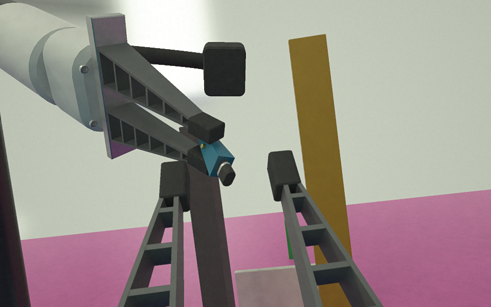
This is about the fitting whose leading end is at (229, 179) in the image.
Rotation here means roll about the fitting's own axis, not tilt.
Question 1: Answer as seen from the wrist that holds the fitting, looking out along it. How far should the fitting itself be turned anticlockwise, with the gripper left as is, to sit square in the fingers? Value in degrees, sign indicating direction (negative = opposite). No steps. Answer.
-17
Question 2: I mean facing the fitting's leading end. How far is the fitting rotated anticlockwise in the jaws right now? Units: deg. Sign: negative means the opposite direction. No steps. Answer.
-17
